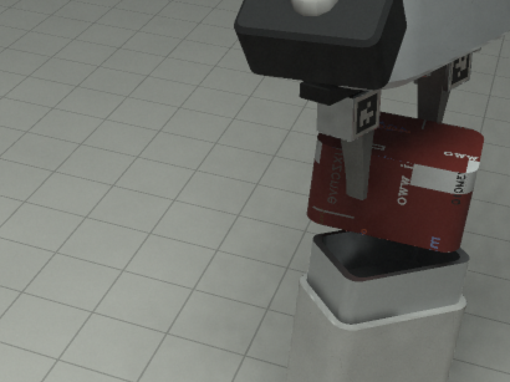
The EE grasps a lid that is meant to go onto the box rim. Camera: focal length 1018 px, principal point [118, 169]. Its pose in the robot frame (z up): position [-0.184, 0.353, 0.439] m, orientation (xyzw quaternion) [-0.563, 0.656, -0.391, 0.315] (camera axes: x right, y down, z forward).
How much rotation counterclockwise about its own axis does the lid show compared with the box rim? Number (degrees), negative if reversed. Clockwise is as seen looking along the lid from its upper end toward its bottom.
-40.2

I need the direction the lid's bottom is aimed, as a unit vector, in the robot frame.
[0.00, 0.00, -1.00]

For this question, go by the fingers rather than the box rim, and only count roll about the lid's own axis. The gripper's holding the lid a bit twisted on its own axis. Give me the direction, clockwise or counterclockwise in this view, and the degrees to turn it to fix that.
Clockwise, 24.5°

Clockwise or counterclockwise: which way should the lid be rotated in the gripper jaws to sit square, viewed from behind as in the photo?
Clockwise

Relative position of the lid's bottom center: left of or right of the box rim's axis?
left

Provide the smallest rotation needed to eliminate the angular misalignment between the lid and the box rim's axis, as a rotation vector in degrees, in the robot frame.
[0, 0, 0]
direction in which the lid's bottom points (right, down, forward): [-0.03, 0.87, 0.50]
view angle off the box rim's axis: 57.7 degrees

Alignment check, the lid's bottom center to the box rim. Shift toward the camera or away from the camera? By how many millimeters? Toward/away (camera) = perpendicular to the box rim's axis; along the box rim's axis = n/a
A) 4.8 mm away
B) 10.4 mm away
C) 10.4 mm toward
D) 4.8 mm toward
C

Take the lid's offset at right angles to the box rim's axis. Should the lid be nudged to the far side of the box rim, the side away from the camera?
No
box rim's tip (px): [390, 248]

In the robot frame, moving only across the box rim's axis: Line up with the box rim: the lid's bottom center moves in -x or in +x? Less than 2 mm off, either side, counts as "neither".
-x
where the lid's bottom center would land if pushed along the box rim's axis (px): [383, 232]
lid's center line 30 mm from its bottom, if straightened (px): [398, 148]
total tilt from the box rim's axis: 0.0 degrees
